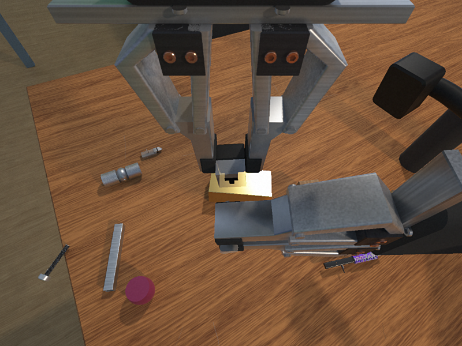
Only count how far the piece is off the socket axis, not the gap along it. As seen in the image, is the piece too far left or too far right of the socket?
Too far left
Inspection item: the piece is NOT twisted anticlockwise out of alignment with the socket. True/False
False
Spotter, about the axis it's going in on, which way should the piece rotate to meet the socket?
Clockwise
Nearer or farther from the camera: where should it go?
nearer
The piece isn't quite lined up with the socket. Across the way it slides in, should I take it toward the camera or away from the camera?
toward
